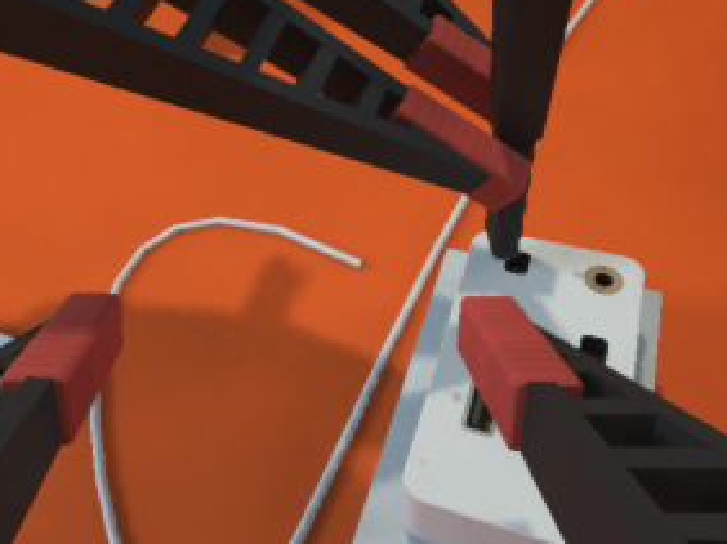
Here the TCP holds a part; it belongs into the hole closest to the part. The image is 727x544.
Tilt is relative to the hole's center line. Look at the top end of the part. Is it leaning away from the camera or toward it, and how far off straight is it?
Toward the camera, 5 degrees
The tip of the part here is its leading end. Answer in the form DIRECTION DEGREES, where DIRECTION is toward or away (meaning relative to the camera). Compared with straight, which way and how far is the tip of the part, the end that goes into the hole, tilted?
away 5
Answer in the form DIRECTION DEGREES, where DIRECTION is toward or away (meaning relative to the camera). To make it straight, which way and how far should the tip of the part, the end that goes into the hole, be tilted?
toward 5
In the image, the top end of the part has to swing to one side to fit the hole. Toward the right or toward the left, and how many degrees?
Toward the right, 2°
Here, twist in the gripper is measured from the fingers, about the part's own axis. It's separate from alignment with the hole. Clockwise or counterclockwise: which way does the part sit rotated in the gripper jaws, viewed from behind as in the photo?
Counterclockwise
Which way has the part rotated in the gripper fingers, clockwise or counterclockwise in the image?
Counterclockwise
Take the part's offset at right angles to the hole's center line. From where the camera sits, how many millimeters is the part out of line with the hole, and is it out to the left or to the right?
4.5 mm, to the left
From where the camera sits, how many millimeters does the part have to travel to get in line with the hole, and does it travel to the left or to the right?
4.5 mm, to the right
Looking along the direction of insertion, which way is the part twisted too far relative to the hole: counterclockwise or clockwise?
counterclockwise
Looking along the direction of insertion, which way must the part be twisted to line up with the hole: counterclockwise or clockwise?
clockwise
